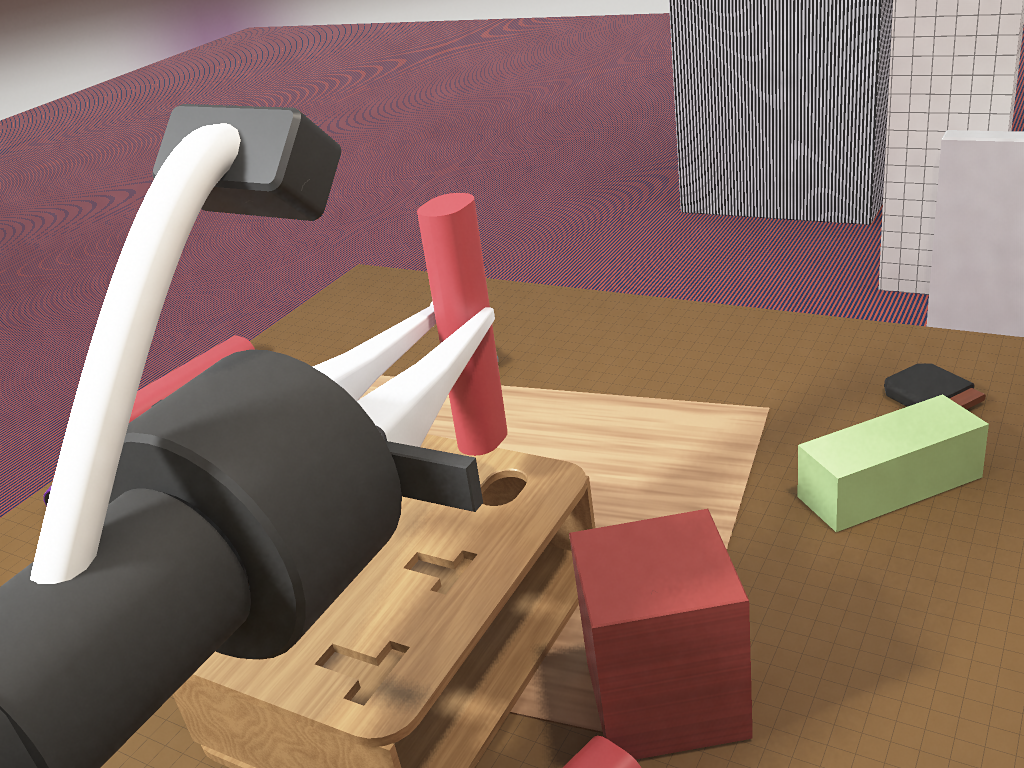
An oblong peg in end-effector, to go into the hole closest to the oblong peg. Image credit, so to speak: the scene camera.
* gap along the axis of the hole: 24.7 mm
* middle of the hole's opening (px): [501, 486]
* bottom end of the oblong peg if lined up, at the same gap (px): [493, 441]
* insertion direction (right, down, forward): [0.14, 0.85, 0.51]

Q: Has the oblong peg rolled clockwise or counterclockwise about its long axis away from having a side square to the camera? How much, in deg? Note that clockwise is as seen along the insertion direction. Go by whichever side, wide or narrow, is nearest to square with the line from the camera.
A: 33° clockwise
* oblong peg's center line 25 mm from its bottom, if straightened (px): [473, 390]

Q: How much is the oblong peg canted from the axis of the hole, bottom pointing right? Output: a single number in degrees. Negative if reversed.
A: -1

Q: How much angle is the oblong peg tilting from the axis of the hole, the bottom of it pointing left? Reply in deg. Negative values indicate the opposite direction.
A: 1

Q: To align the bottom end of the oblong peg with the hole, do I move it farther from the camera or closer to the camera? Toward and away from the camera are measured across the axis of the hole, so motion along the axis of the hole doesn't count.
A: closer

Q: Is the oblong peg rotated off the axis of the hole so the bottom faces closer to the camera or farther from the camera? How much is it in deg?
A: 1° closer

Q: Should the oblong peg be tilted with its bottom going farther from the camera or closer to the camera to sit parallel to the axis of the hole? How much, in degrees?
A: 1° farther
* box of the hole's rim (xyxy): [476, 469, 526, 504]
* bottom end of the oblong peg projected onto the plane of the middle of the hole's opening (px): [491, 484]
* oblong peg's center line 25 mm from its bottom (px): [475, 389]
